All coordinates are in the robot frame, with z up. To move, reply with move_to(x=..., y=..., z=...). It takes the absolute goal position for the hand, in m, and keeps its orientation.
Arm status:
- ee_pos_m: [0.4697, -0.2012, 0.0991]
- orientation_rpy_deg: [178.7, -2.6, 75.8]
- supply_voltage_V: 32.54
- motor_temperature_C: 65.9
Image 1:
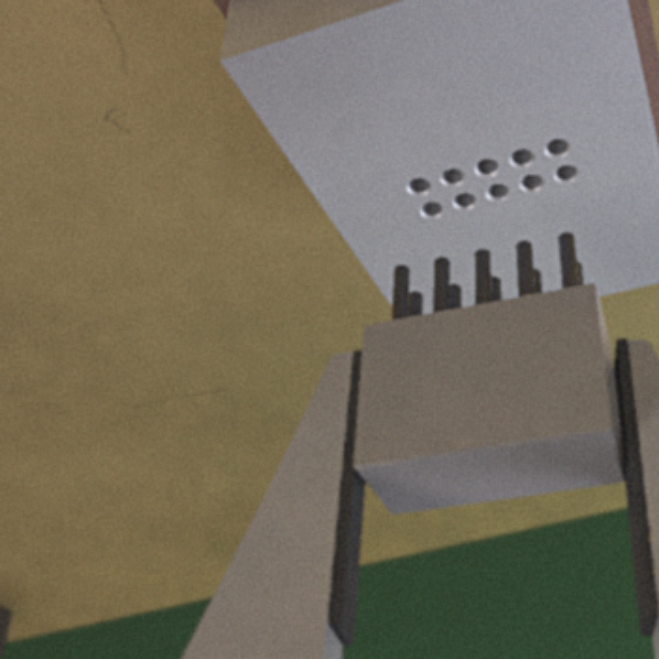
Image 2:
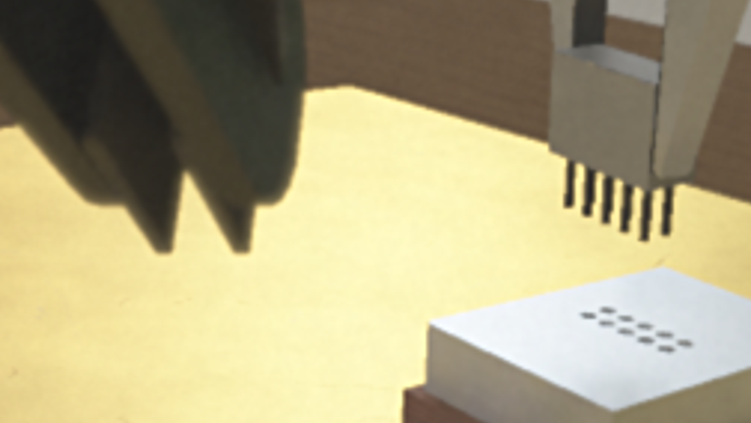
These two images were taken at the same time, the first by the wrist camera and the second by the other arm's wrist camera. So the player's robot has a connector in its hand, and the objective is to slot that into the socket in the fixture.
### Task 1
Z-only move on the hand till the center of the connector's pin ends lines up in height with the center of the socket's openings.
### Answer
move_to(x=0.4697, y=-0.2012, z=0.0772)
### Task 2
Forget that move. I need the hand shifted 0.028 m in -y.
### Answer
move_to(x=0.4697, y=-0.2292, z=0.0991)
